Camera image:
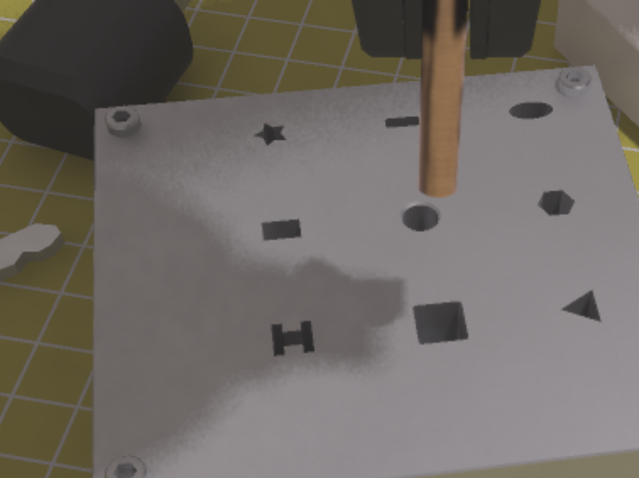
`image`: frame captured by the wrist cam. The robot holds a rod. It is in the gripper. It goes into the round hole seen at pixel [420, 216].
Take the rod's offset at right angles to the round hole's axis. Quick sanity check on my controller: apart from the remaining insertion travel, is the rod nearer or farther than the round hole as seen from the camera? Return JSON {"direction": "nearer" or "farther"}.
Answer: {"direction": "nearer"}

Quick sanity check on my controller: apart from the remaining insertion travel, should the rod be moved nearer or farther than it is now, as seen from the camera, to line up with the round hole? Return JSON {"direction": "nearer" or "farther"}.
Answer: {"direction": "farther"}

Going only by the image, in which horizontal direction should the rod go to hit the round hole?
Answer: Leftward

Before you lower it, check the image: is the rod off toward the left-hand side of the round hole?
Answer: No

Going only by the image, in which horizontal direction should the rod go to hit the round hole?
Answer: Leftward

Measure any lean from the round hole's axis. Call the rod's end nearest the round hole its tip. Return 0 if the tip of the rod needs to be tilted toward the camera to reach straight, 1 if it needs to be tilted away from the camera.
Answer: 1

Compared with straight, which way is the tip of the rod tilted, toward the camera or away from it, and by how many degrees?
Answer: Toward the camera, 12°

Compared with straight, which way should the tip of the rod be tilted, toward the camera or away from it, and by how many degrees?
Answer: Away from the camera, 12°

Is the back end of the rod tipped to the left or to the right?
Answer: right
